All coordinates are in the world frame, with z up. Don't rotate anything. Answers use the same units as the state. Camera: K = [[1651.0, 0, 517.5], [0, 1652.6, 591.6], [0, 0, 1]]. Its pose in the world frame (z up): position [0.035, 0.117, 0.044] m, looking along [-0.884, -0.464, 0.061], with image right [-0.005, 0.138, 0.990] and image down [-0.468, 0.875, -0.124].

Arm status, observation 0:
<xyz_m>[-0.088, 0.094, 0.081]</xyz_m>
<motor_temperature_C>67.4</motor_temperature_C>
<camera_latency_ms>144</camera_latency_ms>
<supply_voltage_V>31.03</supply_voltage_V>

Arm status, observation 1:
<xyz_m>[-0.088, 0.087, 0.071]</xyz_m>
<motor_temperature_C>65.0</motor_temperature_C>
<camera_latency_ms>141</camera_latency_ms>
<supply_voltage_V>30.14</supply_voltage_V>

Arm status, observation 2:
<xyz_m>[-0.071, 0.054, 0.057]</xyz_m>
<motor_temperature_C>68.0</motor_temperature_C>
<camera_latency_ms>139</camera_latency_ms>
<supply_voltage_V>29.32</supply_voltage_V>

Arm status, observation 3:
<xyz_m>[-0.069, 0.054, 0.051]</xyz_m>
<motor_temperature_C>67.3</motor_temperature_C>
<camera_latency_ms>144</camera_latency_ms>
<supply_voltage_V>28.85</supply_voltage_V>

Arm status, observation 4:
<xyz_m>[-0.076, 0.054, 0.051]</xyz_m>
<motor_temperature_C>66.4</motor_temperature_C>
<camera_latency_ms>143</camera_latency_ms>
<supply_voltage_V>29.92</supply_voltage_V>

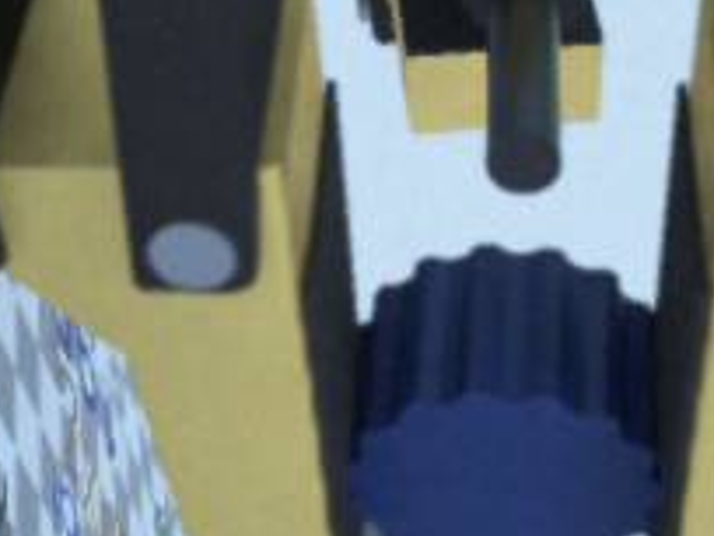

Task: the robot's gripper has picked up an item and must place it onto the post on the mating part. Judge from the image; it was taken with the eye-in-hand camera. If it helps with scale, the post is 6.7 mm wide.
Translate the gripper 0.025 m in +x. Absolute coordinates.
[-0.051, 0.054, 0.051]
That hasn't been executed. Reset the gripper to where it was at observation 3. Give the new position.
[-0.069, 0.054, 0.051]
